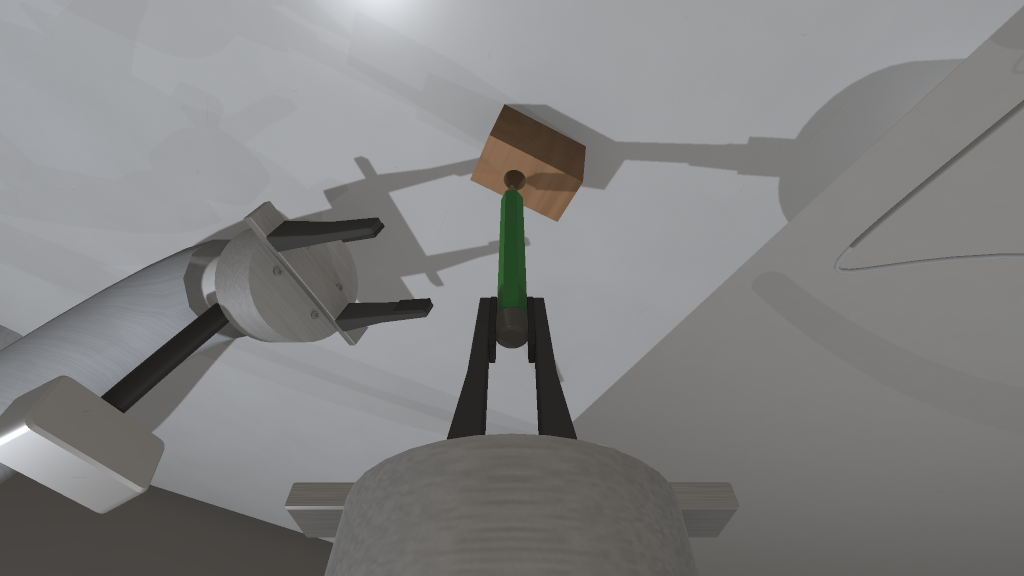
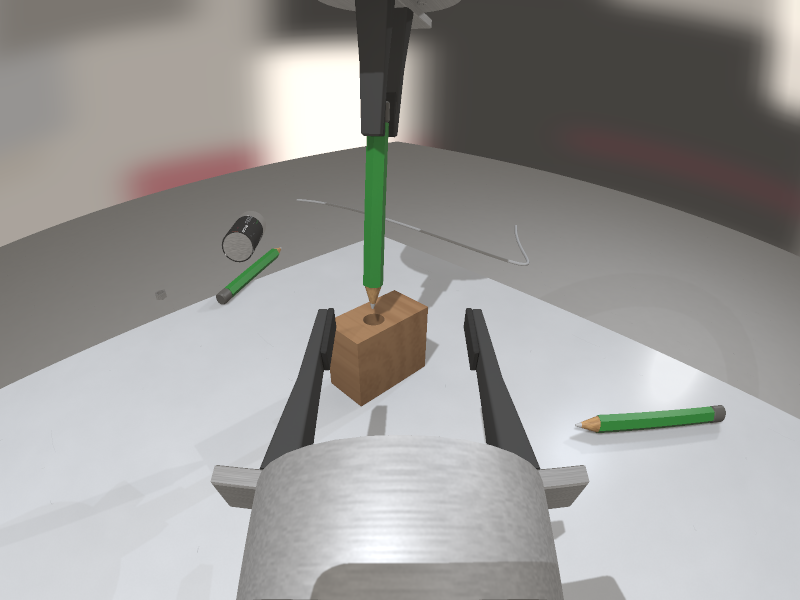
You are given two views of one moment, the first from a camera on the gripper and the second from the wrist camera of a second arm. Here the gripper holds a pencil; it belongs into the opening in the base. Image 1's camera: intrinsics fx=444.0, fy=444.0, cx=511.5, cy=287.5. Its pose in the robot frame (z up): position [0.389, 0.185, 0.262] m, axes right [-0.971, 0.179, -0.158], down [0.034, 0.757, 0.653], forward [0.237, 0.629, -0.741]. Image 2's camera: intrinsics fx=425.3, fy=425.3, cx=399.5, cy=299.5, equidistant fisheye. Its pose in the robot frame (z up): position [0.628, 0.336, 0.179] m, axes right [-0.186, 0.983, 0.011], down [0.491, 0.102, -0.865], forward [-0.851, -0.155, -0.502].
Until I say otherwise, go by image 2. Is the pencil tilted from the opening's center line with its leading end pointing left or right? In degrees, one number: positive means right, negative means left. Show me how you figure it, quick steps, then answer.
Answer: Leading end at [372, 308]
50 mm back along its center line: [374, 215]
If it were straight, that would be at [370, 219]
The difference has a component of 4.2 px right
At about 2.05 px/mm, that's 4.2 / 2.05 = 2.0 mm
Its back end leans asin(2.0 / 50) = 2° that way, so its leading end points left
Answer: -2

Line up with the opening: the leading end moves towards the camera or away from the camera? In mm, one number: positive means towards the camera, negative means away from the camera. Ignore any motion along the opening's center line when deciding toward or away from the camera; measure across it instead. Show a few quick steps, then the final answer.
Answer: Image 2: leading end at [372, 308], opening at [373, 319]
Image 1: leading end at [512, 186], opening at [514, 180]
Let g be the gap along the axis, d the offset away from image 2's camera, and s the offset to the right in image 2
s ≈ -0.4 mm
In image 2 it looks 5.8 mm out along the axis: 0.84 g + 0.54 d = 5.8
In image 1 it looks 3.2 mm out along the axis: 0.48 g - 0.57 d + 0.66 s = 3.2
Solving: g = 7.0 mm, d = -0.2 mm
Answer: -0.2

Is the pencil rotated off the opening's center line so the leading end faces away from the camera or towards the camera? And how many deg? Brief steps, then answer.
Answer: If it were straight, the pencil would be seen about 59° from end-on
It's seen about 68° from end-on
Its back end leans 68 - 59 = 9° away from the camera, so its leading end points towards the camera
Answer: Towards, 9°
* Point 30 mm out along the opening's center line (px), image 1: [505, 210]
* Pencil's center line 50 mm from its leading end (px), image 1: [512, 241]
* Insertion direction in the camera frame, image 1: [0.16, -0.65, 0.74]
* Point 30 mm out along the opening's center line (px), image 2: [372, 269]
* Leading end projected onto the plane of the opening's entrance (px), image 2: [372, 319]
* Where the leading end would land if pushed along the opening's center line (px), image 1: [514, 179]

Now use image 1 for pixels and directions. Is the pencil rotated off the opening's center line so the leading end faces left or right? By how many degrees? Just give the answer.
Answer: Left, 8°

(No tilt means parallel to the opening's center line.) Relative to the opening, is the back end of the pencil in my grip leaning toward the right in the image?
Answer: Yes
